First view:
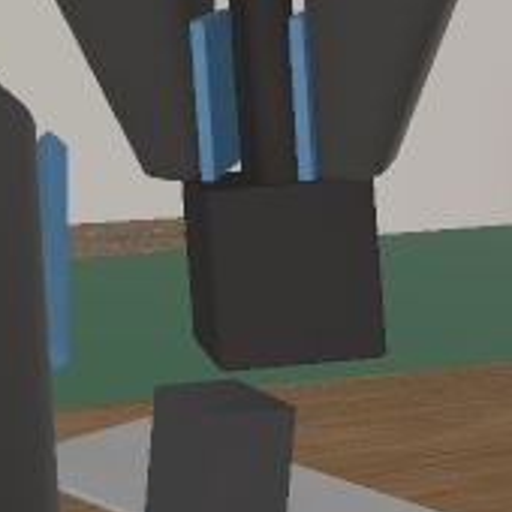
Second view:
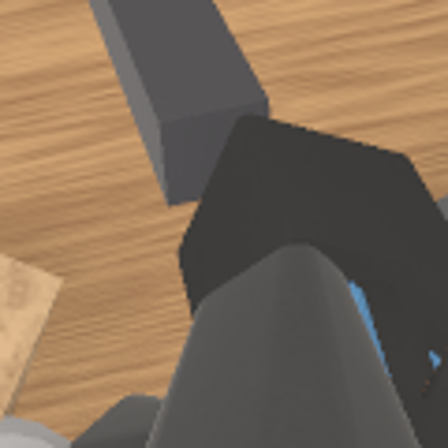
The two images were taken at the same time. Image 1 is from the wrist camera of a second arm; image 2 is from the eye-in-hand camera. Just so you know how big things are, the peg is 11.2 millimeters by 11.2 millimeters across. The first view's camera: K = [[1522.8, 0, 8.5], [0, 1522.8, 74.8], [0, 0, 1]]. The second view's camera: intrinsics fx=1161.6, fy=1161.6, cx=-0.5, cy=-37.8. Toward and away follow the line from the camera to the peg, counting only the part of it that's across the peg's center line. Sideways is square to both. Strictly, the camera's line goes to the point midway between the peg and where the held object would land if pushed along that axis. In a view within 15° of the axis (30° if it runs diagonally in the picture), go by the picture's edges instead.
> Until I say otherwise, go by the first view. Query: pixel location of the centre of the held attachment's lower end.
[286, 347]
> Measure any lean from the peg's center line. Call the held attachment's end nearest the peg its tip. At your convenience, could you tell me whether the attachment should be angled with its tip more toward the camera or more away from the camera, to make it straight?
Away
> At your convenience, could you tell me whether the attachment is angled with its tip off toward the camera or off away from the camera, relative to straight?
Toward
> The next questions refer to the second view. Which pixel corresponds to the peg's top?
[217, 154]
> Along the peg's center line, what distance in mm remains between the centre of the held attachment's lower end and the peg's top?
6 mm
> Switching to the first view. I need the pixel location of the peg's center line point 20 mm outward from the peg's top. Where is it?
[240, 219]
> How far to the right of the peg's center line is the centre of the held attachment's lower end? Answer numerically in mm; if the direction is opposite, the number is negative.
6
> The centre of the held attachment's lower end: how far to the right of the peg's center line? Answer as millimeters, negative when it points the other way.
6
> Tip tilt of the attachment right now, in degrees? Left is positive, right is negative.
-9°
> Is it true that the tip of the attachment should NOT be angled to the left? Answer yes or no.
no
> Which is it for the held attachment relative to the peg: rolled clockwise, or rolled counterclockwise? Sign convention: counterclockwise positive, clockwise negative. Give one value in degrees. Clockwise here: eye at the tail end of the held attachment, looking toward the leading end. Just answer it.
-26
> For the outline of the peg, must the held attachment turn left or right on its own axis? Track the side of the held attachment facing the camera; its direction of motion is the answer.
Right
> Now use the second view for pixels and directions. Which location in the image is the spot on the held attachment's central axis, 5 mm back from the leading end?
[303, 239]
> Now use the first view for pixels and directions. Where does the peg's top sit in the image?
[224, 396]
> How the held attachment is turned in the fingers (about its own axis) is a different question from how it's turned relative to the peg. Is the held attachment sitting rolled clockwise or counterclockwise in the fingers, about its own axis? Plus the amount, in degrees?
Counterclockwise, 27 degrees
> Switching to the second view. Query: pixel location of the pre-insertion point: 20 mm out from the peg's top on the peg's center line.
[286, 302]
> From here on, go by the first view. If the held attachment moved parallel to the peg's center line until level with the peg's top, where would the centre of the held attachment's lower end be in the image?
[281, 400]
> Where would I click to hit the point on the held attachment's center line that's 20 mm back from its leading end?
[272, 168]
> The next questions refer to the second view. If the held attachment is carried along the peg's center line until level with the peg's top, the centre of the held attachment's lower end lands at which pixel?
[270, 167]
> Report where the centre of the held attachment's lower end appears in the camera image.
[291, 207]
